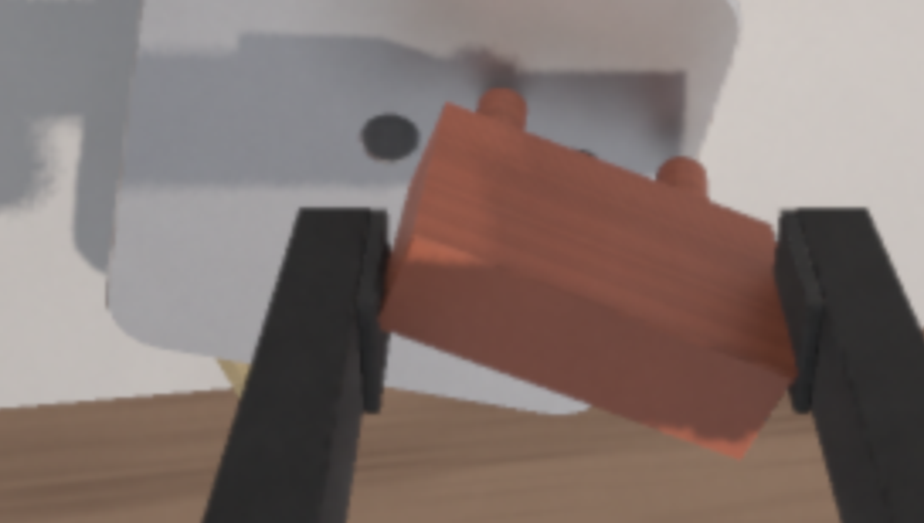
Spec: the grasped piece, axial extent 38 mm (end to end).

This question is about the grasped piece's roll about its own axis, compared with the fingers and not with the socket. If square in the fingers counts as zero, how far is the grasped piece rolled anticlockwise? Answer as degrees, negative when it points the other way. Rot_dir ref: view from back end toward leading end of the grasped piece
-21
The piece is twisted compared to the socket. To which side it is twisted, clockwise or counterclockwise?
Clockwise
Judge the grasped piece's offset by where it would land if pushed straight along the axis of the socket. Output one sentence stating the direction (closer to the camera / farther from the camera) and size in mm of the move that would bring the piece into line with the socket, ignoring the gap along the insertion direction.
Move it 5.0 mm farther from the camera.
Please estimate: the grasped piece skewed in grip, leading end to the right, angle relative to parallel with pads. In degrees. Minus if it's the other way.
5
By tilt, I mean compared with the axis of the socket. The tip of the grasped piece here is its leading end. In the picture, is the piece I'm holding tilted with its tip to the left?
No
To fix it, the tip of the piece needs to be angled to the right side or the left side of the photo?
It needs to be angled to the left side.
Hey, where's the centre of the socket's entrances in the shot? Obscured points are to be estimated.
x=482, y=156
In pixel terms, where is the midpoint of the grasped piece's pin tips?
x=592, y=140
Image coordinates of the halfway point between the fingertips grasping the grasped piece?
x=582, y=259
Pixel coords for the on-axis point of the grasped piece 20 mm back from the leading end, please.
x=587, y=239
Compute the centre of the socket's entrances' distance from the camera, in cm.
17.6 cm
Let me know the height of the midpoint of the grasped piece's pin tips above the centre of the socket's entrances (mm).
3.0 mm
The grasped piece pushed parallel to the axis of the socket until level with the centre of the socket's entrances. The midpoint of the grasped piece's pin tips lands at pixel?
x=591, y=127
